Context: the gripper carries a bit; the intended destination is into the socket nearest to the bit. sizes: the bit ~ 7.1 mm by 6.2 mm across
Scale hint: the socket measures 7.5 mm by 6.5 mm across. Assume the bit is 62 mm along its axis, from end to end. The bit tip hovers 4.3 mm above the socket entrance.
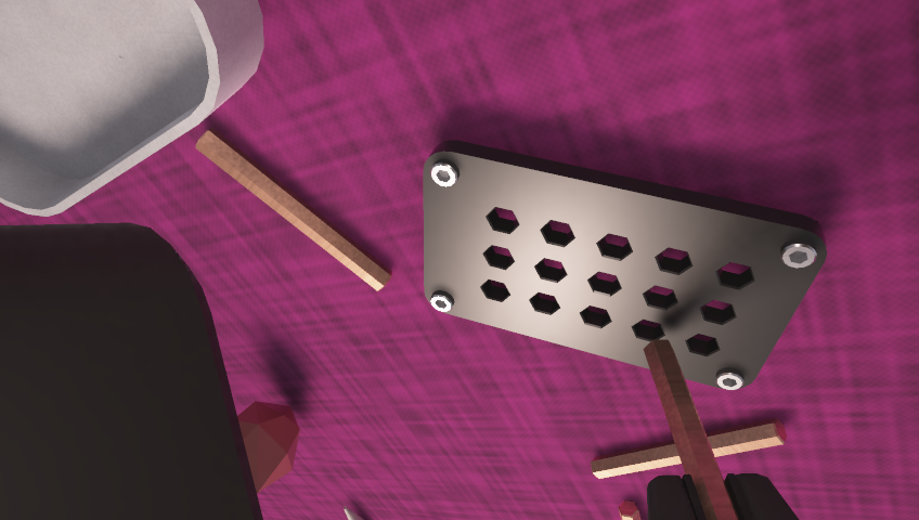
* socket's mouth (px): (648, 331)
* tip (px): (657, 347)
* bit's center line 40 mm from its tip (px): (712, 500)
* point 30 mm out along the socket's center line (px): (631, 434)
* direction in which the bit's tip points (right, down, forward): [-0.02, -0.62, 0.79]
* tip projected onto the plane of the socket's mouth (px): (659, 334)

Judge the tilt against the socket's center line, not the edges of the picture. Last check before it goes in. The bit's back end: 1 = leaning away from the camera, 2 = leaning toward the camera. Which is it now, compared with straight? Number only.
2

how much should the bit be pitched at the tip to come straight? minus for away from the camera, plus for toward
+4°

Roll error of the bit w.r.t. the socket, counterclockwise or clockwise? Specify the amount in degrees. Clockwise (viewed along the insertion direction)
counterclockwise, 3°

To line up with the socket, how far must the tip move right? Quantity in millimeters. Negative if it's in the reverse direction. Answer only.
-2.7

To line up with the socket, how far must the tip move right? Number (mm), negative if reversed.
-2.7

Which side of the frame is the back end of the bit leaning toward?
Right

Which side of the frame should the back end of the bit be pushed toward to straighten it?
Left
